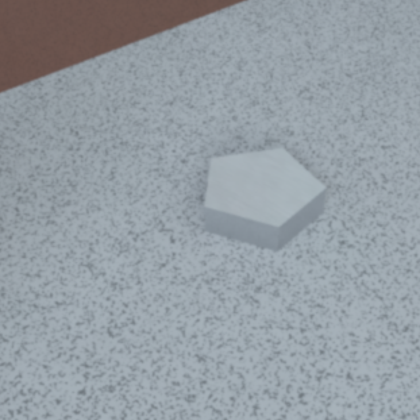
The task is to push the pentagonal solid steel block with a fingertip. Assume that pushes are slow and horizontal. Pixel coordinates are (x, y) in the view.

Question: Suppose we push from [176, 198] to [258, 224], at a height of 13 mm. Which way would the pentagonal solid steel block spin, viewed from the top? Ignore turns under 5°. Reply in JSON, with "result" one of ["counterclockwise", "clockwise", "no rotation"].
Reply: {"result": "counterclockwise"}

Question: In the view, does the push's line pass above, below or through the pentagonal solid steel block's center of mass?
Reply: Below it

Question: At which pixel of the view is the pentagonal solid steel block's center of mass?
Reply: [260, 196]

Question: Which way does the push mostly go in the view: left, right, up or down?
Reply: right
